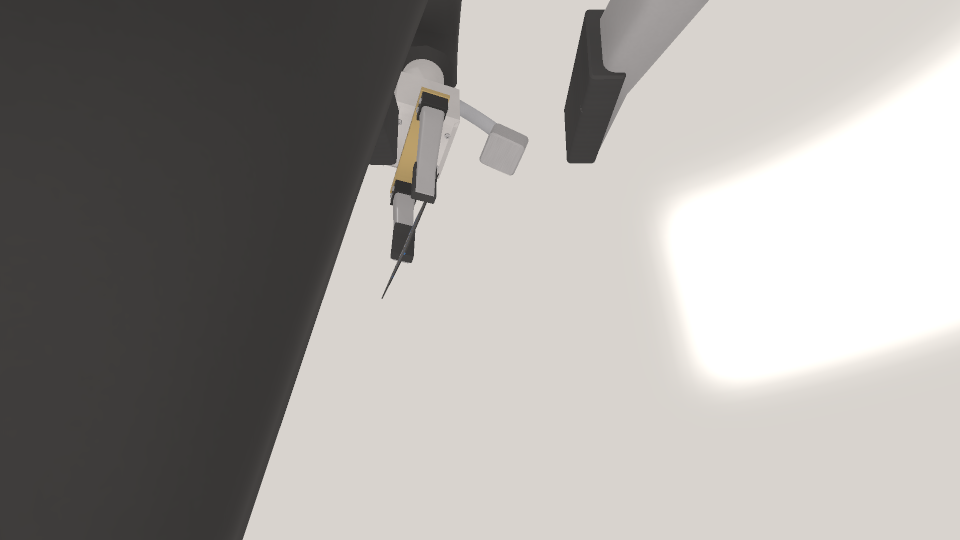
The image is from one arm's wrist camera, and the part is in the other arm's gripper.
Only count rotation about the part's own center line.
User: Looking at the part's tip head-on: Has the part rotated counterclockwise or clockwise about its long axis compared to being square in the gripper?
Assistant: clockwise

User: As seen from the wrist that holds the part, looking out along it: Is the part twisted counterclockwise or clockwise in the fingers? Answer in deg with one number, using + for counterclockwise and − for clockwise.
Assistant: 5

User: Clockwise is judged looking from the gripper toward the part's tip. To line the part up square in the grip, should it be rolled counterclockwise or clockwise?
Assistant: clockwise

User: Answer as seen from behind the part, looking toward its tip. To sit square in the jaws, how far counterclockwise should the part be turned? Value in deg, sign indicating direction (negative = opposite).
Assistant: -5
